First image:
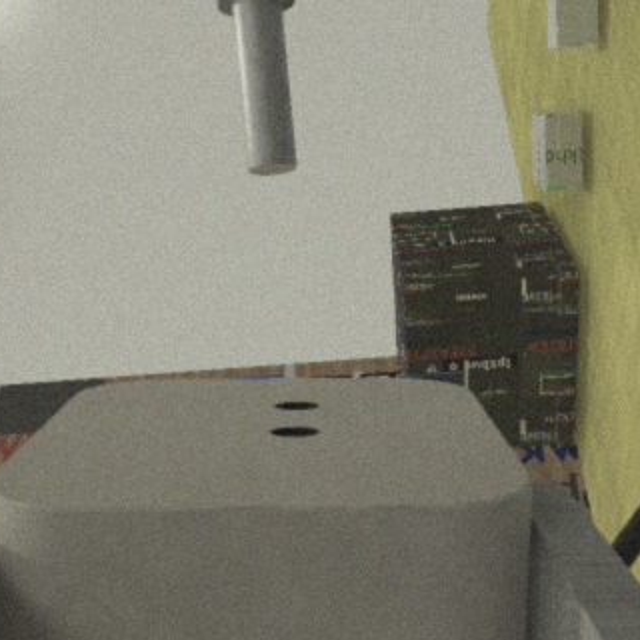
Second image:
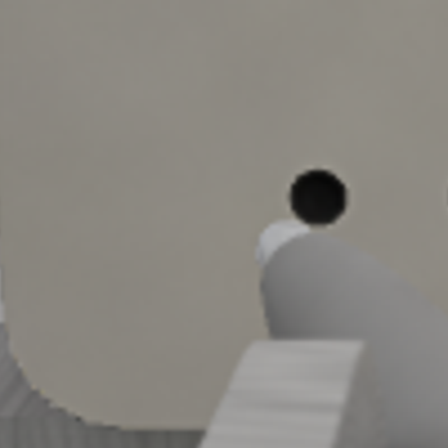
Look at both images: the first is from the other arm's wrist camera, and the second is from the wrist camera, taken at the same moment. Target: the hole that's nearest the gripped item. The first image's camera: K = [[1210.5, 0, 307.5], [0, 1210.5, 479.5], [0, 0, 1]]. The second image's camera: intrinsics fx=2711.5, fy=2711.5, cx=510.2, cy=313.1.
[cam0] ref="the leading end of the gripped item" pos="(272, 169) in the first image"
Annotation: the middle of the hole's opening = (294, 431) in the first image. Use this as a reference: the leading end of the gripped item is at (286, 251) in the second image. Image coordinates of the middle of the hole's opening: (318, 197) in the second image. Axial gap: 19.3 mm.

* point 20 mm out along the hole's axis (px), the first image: (291, 160)
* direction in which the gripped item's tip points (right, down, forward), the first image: [0.10, 1.00, 0.03]
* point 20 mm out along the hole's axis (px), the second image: (285, 277)
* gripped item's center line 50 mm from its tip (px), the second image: (438, 444)
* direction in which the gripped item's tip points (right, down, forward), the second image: [-0.20, -0.18, 0.96]
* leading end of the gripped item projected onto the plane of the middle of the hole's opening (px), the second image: (317, 176)
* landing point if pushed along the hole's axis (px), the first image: (276, 431)
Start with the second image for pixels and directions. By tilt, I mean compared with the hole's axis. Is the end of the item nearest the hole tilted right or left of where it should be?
left
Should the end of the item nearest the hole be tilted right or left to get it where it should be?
right
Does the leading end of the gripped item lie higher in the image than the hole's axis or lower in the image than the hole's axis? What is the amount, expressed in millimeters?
higher, 1.4 mm
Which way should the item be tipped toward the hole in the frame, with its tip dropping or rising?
rising
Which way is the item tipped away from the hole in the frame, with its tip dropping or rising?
dropping
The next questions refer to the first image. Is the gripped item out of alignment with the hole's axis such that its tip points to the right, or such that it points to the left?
right
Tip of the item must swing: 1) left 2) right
1
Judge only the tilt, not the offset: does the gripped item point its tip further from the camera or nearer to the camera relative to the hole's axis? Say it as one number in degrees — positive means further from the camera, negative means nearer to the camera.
-13
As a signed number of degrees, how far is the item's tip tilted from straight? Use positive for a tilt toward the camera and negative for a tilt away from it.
+13°
